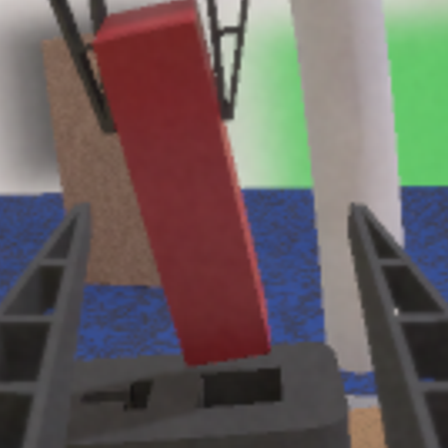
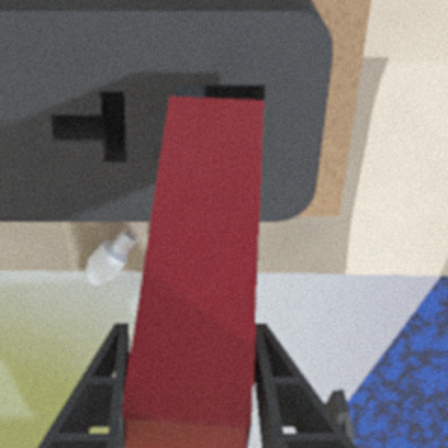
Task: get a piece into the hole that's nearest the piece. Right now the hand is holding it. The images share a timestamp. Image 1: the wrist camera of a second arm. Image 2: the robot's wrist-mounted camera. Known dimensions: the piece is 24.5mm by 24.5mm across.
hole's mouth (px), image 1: [239, 387]
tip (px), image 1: [228, 337]
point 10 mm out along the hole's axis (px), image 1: [236, 356]
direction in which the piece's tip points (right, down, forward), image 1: [0.22, 0.85, 0.48]
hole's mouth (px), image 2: [219, 127]
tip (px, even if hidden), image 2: [215, 135]
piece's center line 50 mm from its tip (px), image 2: [202, 270]
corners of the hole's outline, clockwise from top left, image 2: [176, 84], [265, 84], [259, 168], [175, 168]
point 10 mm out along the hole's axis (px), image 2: [221, 141]
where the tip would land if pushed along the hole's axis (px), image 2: [212, 114]
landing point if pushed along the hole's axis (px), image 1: [233, 382]
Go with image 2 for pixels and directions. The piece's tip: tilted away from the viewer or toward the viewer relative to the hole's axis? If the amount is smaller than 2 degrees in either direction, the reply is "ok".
toward
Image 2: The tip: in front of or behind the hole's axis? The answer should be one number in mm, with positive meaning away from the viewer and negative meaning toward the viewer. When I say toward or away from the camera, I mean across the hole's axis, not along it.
-4.2
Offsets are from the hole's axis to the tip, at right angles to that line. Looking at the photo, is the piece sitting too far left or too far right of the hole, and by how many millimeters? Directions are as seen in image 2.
Too far left, 1.4 mm
